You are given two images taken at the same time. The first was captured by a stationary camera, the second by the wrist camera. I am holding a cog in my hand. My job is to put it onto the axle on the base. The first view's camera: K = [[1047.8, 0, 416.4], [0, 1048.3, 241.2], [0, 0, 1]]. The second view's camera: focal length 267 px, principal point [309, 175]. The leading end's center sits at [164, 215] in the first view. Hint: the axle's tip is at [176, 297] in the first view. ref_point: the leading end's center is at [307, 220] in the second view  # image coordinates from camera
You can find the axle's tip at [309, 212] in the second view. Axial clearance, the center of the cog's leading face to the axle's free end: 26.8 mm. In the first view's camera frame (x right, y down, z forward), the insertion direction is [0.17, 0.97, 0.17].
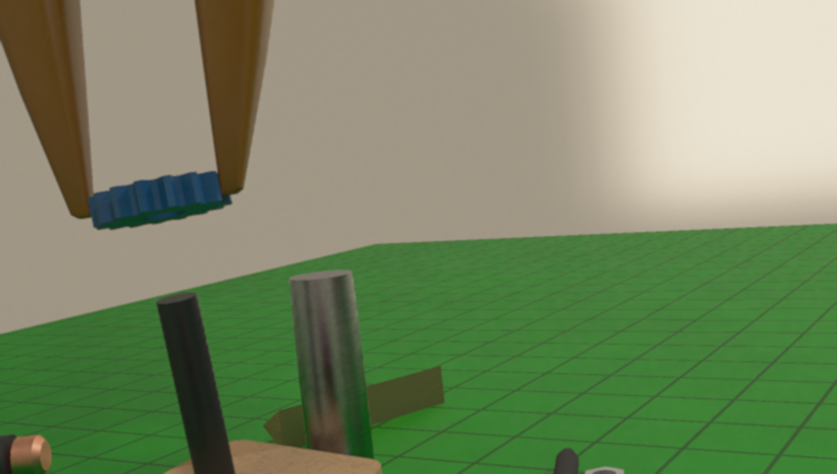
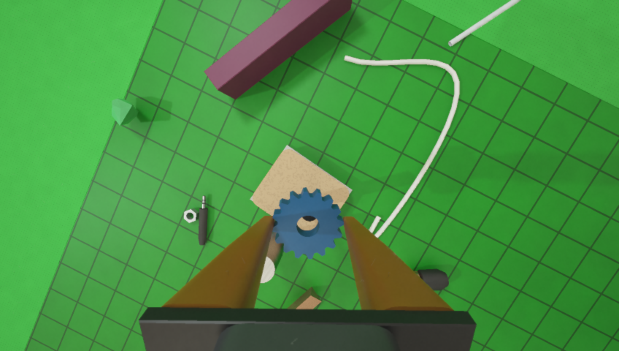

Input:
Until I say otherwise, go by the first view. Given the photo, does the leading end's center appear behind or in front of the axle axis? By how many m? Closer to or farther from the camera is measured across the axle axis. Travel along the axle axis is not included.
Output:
Behind, 0.0003 m

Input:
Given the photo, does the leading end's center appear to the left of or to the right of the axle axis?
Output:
Right

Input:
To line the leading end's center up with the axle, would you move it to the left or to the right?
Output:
Left

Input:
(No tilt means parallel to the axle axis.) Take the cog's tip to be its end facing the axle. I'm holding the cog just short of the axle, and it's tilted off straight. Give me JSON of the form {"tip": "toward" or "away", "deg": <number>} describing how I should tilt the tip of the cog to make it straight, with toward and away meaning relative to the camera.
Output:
{"tip": "away", "deg": 12}

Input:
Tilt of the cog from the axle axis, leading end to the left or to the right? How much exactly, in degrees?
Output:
Left, 1°
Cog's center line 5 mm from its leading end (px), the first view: [161, 200]
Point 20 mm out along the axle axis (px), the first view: [163, 237]
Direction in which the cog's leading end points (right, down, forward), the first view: [0.21, 0.98, -0.04]
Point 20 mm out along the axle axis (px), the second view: [309, 217]
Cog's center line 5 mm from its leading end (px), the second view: [307, 223]
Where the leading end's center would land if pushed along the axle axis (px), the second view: [307, 213]
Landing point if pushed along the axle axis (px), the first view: [182, 296]
